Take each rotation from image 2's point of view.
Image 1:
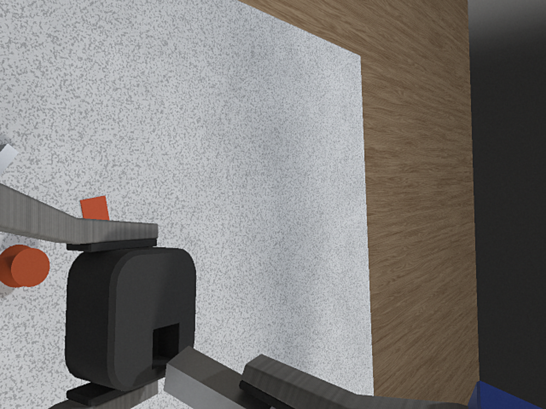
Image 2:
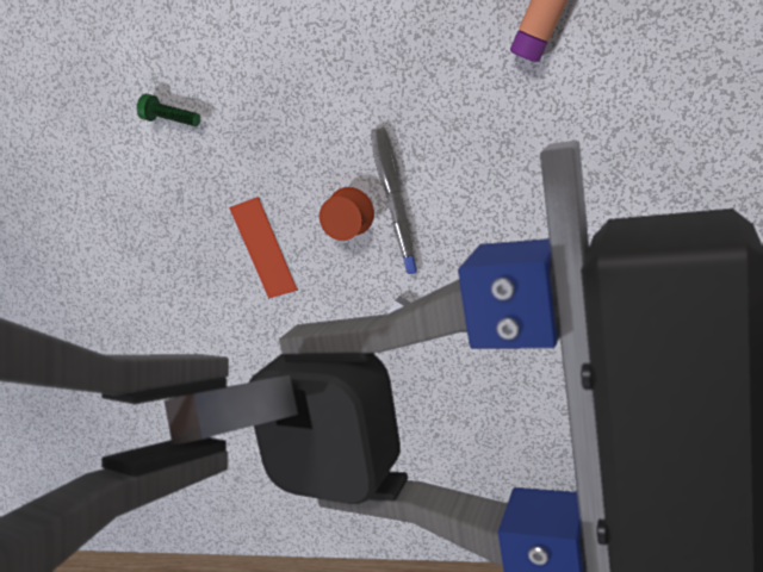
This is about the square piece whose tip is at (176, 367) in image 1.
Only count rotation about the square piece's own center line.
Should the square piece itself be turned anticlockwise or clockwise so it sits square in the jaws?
clockwise
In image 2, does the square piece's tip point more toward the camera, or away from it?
away
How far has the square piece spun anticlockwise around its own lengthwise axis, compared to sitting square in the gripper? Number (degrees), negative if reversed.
+16
